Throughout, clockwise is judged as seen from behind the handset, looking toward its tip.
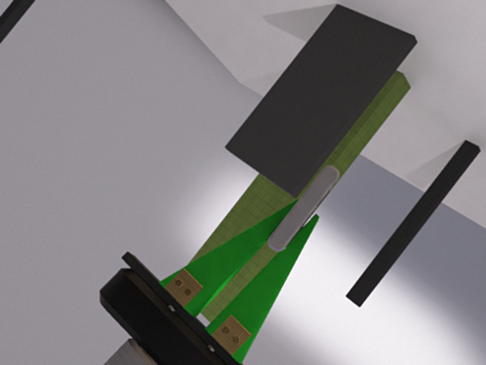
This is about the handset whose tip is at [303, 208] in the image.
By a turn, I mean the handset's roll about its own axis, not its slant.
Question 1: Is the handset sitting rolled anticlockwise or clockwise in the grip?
Clockwise
